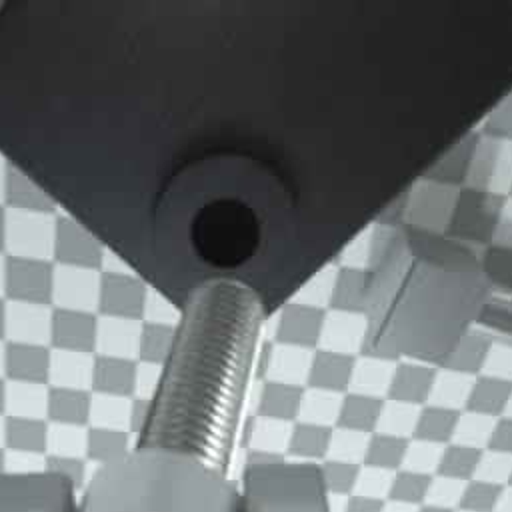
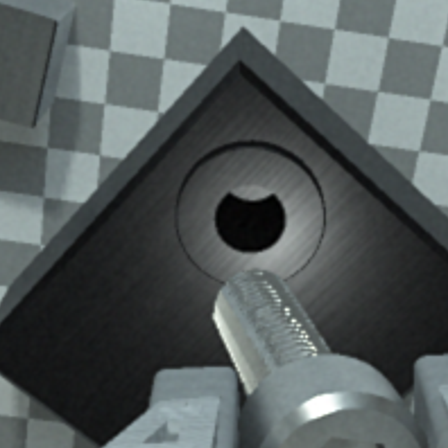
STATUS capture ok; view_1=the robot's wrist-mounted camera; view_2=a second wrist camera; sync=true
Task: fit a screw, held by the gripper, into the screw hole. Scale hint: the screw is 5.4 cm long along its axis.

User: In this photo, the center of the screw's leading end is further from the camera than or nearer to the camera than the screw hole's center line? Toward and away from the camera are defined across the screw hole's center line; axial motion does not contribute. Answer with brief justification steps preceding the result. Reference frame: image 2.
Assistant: Image 2: tip at (253, 306), screw hole at (250, 220)
Image 1: tip at (225, 313), screw hole at (225, 234)
Let g be the gap along the axis, d the offset away from image 2's camera, and s the offset to the right in image 2
s ≈ 0.8 mm
In image 2 it looks 12.5 mm out along the axis: 0.33 g + 0.94 d - 0.01 s = 12.5
In image 1 it looks 10.7 mm out along the axis: 0.37 g - 0.92 d - 0.11 s = 10.7
Solving: g = 33.2 mm, d = 1.6 mm
Final answer: Further
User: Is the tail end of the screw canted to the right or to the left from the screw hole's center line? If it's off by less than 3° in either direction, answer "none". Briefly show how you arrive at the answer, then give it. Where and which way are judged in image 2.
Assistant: Tip at (253, 306)
30 mm back along its center line: (296, 388)
If it were straight, that would be at (251, 408)
The difference has a component of 44.2 px to the right
At about 8.45 px/mm, that's 44.2 / 8.45 = 5.2 mm
Its tail end leans asin(5.2 / 30) = 10° that way, so its tip points to the left
Final answer: Right
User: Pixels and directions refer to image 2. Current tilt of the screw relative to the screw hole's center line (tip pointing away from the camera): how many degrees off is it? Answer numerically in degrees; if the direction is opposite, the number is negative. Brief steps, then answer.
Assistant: Tip at (253, 306)
30 mm back along its center line: (296, 388)
If it were straight, that would be at (251, 408)
The difference has a component of 18.3 px nearer to the camera
At about 7.4 px/mm, that's 18.3 / 7.4 = 2.5 mm
Its tail end leans asin(2.5 / 30) = 5° that way, so its tip points further from the camera
Final answer: 5
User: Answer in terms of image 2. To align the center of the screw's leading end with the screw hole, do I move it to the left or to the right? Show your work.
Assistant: Tip at (253, 306), screw hole at (250, 220)
Gap along the axis ≈ 33.3 mm
Pushed straight in, it lands at (254, 228)
Its miss has a component of 4.8 px to the right
Scale that way ≈ 5.84 px/mm
Offset = 4.8 / 5.84 = 0.8 mm
Final answer: Left
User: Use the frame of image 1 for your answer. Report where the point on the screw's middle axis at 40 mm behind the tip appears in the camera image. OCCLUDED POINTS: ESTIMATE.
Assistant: (171, 499)
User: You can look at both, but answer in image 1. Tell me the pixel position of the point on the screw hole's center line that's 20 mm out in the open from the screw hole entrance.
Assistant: (228, 284)
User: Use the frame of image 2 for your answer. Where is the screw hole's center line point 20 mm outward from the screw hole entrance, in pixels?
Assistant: (249, 262)
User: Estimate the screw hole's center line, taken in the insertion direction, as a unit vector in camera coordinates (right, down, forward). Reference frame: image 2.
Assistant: [0.00, -0.42, 0.91]
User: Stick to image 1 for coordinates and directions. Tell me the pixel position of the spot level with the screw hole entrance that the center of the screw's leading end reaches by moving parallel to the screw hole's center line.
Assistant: (221, 224)
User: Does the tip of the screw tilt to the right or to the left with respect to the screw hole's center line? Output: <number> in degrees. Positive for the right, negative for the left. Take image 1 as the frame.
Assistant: 11
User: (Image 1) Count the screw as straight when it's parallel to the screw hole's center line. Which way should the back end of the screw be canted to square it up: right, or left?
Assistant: It should be canted right.
